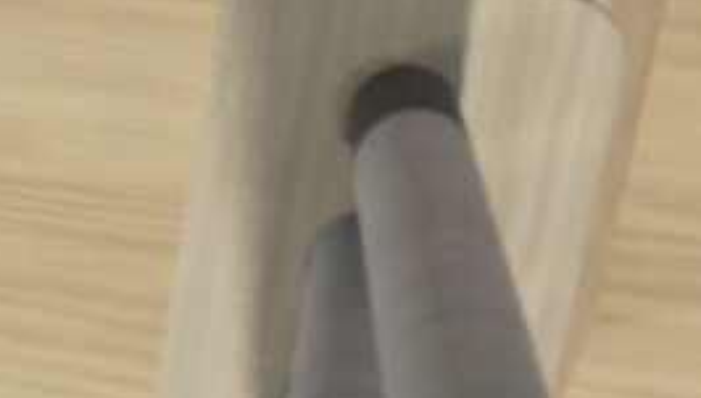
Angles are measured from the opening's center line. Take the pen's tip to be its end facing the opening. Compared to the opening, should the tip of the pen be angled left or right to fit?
Right.
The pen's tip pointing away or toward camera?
away
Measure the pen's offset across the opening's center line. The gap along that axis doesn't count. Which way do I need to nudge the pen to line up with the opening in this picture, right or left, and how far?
Left, 0.7 mm
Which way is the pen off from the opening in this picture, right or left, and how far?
Right, 0.7 mm
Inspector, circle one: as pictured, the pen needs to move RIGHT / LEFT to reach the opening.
Left
